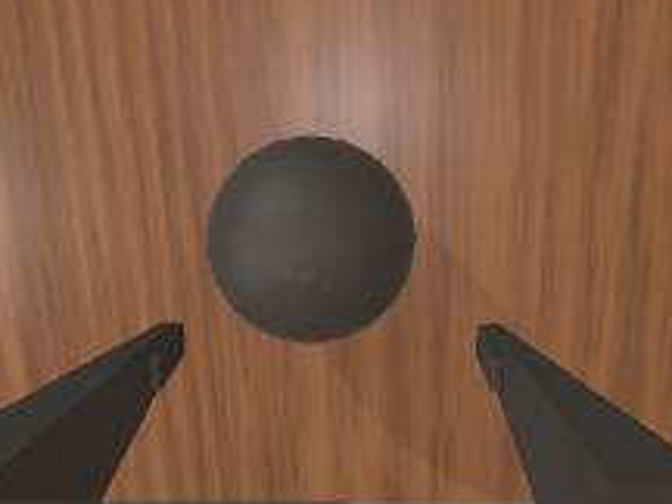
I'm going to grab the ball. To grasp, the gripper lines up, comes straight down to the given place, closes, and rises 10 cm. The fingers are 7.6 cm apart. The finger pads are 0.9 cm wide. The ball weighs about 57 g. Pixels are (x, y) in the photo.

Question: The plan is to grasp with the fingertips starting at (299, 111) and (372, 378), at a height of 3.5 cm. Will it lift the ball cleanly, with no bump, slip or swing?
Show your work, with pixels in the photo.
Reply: Way in: clear.
The fingers overlap it by 2.2 cm from their tips.
Width at the pads: 5.4 cm
Once gripped, the pads press on it about 15° from head-on.
Weight: about 57 g
Center of mass: (312, 238), 0.6 cm horizontally from the middle of where it's gripped
The pads can hold that.
Answer: Yes.
